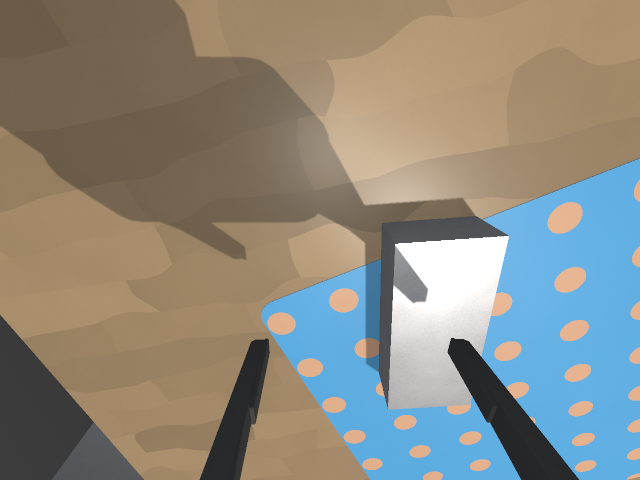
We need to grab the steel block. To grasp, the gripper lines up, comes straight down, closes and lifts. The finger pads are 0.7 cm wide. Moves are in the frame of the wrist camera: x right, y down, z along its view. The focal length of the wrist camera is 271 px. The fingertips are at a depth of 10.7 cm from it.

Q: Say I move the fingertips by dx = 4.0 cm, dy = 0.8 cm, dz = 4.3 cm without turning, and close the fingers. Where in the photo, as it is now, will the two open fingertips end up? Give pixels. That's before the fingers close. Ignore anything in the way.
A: [356, 330] and [483, 329]

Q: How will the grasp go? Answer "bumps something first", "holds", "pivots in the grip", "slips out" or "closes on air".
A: holds

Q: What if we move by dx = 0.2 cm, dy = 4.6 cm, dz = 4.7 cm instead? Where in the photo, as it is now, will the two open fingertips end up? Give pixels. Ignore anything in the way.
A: [288, 394] and [413, 394]

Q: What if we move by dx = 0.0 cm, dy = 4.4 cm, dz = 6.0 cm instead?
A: [287, 379] and [402, 378]

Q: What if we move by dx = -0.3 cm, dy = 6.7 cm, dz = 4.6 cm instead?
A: [278, 431] and [404, 430]

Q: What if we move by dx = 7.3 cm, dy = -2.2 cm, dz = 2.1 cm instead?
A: [431, 281] and [580, 281]

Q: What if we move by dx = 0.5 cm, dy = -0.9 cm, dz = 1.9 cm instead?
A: [288, 309] and [440, 309]
